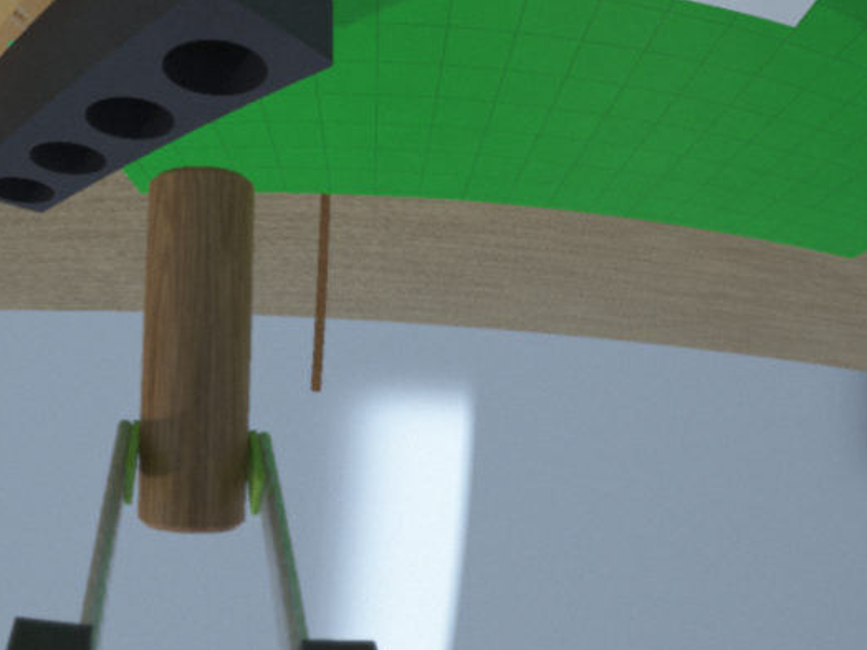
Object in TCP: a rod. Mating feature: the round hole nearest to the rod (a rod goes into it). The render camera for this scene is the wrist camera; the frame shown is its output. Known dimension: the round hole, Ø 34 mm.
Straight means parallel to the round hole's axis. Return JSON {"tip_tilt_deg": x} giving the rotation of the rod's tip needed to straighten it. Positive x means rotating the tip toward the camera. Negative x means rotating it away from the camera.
{"tip_tilt_deg": -5}
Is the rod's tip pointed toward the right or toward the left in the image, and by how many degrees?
Toward the left, 3°
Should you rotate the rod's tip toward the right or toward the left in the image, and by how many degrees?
Toward the right, 3°
